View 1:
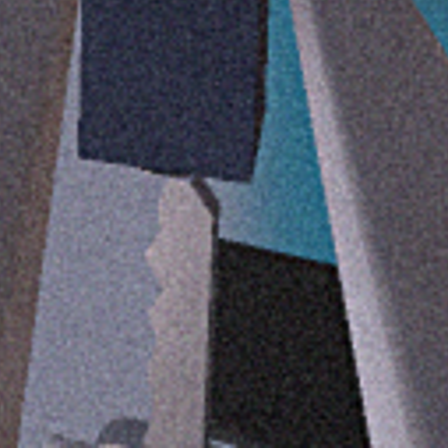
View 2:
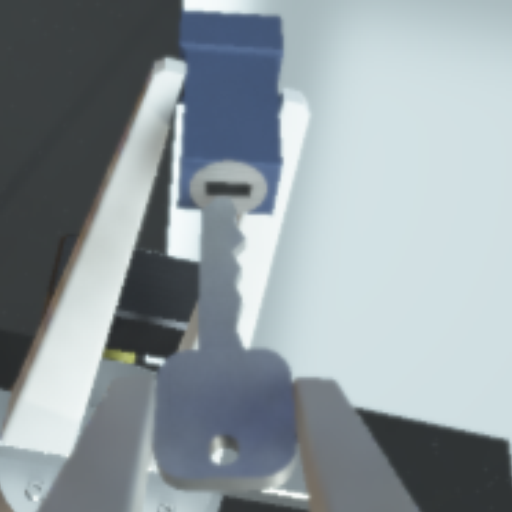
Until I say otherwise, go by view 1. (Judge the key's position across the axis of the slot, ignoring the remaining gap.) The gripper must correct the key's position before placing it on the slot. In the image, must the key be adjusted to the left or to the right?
To the left
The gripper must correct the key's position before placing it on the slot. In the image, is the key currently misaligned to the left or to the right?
To the right
